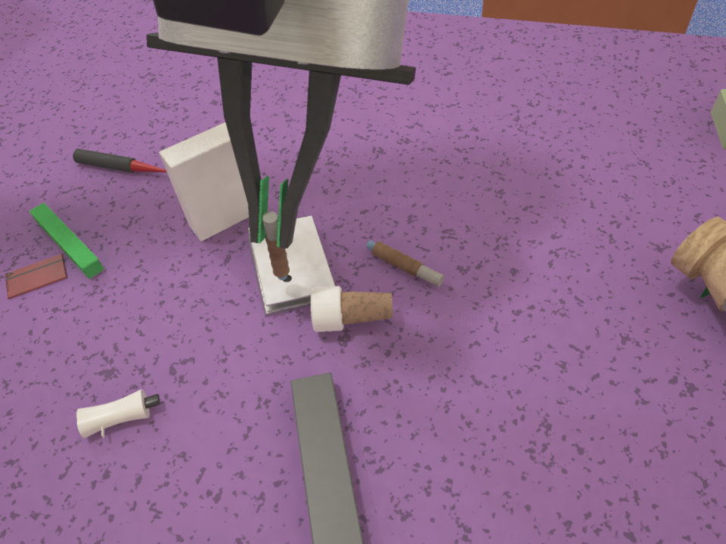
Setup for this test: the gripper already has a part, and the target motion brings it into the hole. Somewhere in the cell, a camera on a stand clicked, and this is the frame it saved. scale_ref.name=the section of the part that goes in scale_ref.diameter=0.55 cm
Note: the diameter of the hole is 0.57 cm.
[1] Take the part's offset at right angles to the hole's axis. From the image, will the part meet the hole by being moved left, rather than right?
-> No
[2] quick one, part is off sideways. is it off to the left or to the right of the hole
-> to the left
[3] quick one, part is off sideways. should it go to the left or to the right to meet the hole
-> to the right
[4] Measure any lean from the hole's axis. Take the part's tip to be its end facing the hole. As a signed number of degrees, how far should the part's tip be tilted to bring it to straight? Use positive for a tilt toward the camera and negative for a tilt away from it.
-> +6°
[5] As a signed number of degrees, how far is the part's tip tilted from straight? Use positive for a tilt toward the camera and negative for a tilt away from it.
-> -6°
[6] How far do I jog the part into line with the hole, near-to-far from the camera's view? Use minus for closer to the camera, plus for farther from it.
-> +7 mm
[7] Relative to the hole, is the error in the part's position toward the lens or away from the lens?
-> Toward the lens
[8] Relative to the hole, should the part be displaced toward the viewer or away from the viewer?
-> Away from the viewer
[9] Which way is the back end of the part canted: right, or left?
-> It's canted left.
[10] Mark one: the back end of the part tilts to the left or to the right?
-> left
